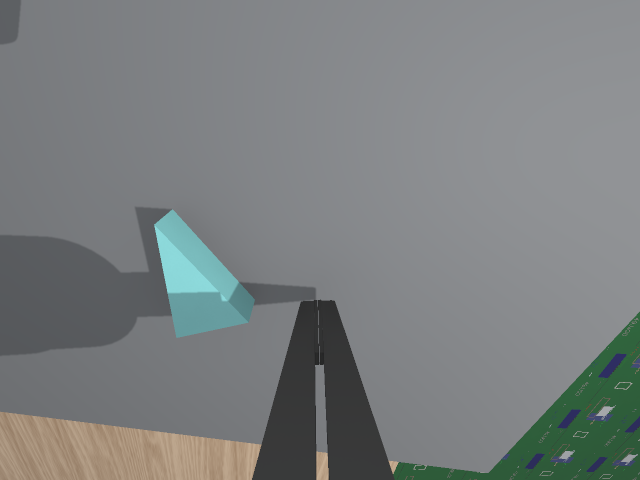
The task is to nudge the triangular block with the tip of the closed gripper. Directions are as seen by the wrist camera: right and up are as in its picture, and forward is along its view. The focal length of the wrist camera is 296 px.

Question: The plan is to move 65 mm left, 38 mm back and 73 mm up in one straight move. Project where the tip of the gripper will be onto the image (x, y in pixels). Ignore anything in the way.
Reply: (149, 139)

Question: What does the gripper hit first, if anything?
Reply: Nothing
